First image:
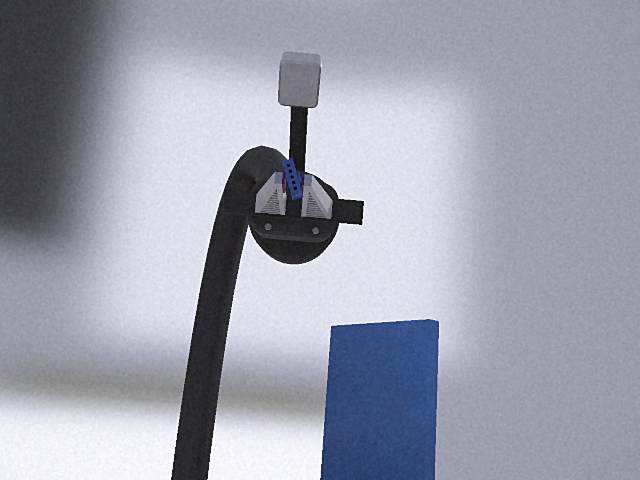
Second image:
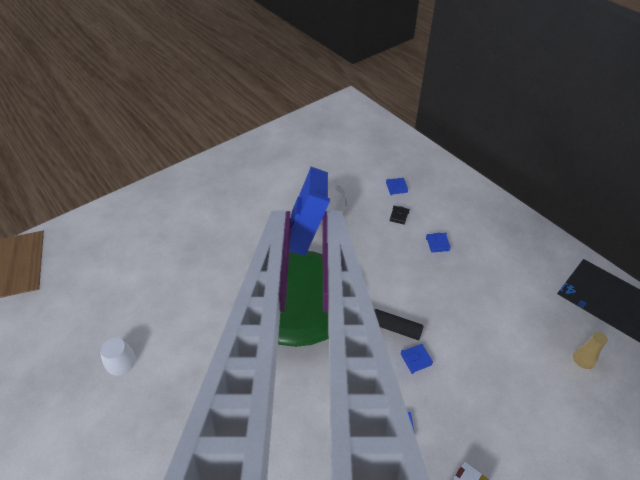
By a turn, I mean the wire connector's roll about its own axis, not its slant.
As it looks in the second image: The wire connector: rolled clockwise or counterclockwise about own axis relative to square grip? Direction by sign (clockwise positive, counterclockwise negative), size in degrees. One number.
20.7

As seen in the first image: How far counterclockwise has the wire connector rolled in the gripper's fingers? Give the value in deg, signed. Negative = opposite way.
20.7

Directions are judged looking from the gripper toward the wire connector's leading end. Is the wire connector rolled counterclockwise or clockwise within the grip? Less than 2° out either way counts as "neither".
clockwise
